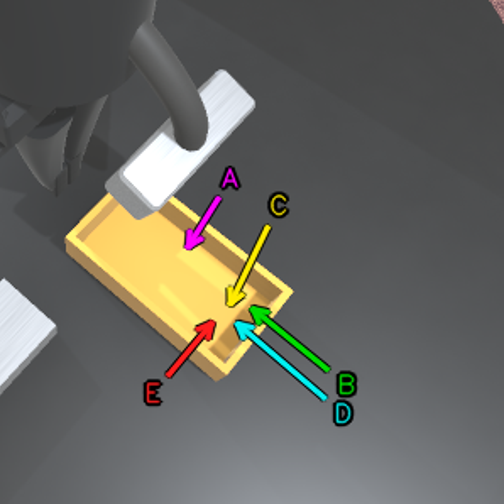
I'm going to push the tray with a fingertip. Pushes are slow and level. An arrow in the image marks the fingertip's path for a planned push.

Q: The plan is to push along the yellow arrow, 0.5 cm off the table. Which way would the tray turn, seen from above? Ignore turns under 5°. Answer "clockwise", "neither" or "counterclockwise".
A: clockwise

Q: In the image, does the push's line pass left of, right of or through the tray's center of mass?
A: Right of it

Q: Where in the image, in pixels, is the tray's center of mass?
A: (173, 272)

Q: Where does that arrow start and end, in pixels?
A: From (267, 227) to (230, 303)
